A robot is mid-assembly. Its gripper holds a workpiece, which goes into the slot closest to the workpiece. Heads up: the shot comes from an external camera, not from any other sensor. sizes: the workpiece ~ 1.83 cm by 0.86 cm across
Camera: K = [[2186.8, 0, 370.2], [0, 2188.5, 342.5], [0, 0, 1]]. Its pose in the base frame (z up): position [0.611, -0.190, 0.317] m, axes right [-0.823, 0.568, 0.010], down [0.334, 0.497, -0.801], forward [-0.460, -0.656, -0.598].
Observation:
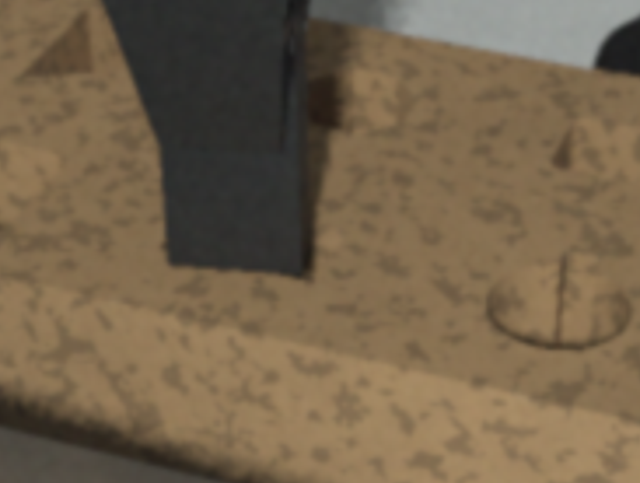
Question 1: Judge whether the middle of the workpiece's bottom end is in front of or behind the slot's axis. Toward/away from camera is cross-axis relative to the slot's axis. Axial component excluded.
In front

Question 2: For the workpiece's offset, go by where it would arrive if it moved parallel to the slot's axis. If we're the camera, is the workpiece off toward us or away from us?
toward us

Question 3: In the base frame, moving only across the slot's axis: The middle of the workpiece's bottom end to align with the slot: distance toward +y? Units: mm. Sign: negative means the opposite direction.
-2.6

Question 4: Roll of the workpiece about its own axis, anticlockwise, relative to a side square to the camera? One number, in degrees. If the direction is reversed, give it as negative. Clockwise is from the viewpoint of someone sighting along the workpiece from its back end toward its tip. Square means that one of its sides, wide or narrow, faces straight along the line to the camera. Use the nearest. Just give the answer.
-11.7

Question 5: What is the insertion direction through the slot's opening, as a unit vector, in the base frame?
[0.00, 0.00, -1.00]

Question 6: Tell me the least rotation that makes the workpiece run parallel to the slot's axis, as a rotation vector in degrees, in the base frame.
[0, -1, 0]

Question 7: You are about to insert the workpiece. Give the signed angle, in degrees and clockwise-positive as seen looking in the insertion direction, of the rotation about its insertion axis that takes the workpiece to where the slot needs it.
+12.8°

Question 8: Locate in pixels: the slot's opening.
[253, 240]

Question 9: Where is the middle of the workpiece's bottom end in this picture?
[239, 256]

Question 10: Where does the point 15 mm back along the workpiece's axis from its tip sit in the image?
[235, 163]

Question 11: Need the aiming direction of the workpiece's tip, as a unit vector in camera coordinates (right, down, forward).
[0.00, 0.79, 0.61]

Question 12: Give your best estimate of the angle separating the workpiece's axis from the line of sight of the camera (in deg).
54.6 deg

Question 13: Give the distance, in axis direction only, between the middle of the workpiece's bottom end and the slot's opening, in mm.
0.3 mm

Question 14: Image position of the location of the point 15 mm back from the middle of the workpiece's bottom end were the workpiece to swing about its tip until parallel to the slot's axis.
[236, 162]

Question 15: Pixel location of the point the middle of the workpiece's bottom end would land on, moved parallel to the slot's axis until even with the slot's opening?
[239, 257]

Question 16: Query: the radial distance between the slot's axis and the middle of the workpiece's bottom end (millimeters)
4.6 mm
